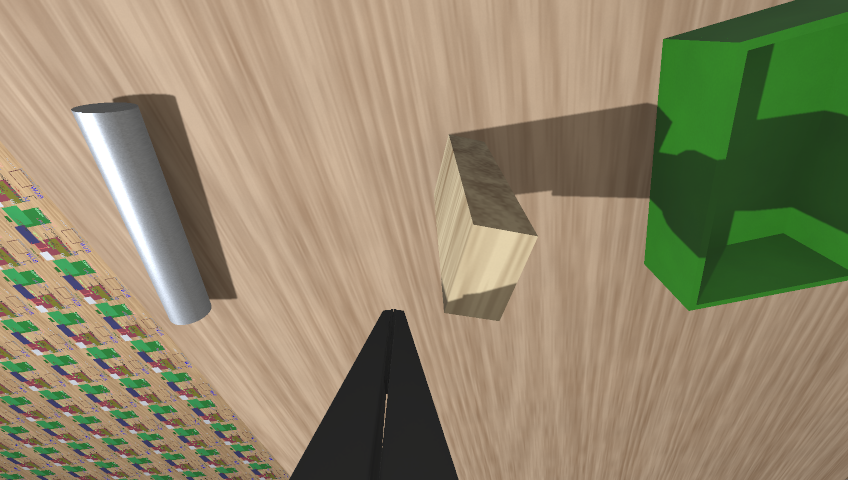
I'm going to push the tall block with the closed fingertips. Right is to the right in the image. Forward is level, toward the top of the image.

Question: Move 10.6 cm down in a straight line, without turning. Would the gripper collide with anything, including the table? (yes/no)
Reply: yes
